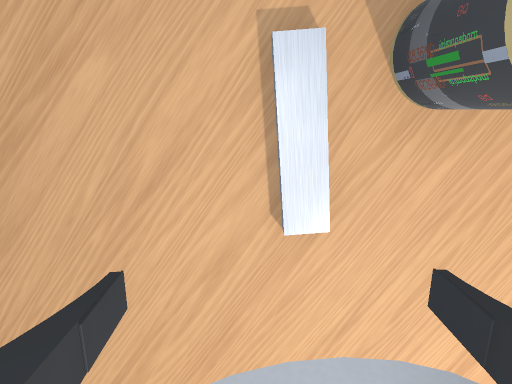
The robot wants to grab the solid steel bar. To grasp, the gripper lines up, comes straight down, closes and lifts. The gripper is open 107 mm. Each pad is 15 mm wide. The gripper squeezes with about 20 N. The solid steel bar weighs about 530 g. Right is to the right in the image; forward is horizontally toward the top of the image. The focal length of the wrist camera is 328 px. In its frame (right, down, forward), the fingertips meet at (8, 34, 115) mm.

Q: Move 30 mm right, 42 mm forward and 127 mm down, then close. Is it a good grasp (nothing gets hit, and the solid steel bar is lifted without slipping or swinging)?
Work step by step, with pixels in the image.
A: Open fingertips: (231, 137) and (384, 137)
Their height above the table: 9 mm
Way in: clear.
The fingers overlap it by 5 mm from their tips.
Width at the pads: 34 mm
Once gripped, the pads press on it head-on.
Weight: about 530 g
Center of mass: (301, 138), 1 mm horizontally from the middle of where it's gripped
The pads can hold that.
Answer: Yes.
